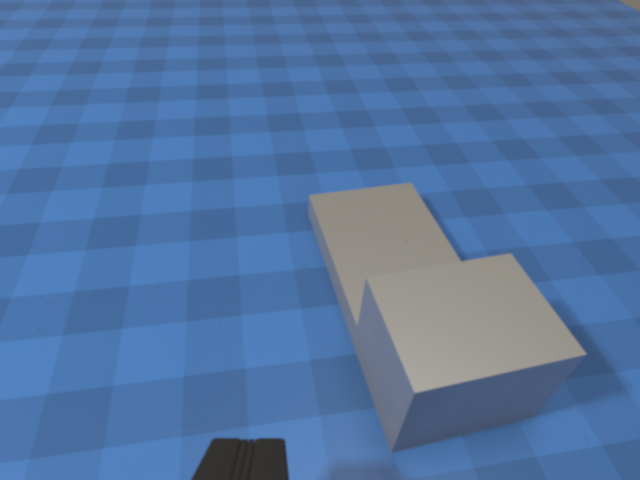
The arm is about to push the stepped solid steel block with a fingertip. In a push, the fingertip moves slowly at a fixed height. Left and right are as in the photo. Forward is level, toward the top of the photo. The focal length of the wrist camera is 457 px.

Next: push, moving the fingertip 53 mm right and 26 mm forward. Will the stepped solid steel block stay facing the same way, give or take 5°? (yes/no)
no

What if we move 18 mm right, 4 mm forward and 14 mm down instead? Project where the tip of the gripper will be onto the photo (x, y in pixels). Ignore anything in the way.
(318, 462)

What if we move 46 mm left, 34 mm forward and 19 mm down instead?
(121, 370)

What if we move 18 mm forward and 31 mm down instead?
(261, 436)
